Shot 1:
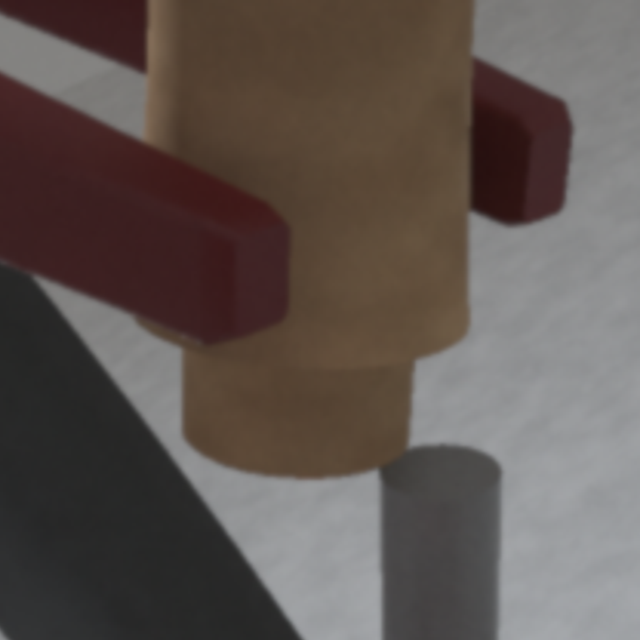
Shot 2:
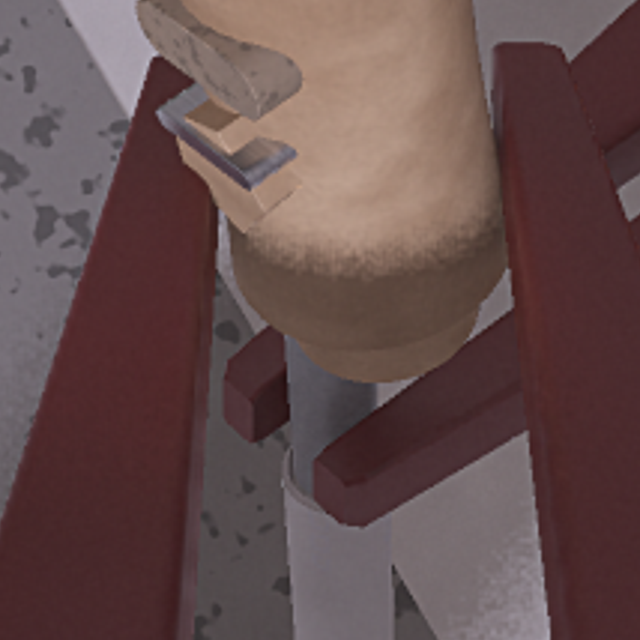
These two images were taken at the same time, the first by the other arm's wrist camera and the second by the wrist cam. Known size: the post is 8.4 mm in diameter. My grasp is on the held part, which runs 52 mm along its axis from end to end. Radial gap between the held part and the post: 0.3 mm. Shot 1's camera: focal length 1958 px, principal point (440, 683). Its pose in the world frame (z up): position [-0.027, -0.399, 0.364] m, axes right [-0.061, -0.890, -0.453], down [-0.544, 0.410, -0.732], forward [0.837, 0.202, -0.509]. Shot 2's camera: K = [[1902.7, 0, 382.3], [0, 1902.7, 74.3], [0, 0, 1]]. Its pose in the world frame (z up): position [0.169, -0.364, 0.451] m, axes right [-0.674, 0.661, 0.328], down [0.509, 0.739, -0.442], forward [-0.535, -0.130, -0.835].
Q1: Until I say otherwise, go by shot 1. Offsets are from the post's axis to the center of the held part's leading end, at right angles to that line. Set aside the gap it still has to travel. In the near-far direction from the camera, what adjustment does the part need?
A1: Move it nearer the camera.

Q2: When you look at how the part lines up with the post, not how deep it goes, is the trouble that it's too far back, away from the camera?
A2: Yes

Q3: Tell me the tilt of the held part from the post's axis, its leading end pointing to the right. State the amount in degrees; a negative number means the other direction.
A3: -4

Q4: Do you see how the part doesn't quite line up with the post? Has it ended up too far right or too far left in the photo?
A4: It's ended up too far left.

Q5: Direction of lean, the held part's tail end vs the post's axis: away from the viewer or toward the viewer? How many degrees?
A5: Away, 5 degrees

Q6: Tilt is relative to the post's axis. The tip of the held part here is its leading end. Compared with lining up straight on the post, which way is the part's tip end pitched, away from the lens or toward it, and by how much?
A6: Toward the lens, 5°
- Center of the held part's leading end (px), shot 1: (295, 437)
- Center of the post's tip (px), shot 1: (440, 471)
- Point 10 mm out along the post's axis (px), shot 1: (441, 333)
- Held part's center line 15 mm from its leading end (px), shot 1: (304, 220)
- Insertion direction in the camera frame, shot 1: [0.00, 0.84, 0.55]
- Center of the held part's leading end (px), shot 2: (385, 308)
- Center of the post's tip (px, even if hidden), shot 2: (326, 237)
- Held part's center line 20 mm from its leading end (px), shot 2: (354, 139)
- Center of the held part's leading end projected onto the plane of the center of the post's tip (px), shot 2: (385, 318)
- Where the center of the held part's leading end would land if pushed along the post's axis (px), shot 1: (296, 453)
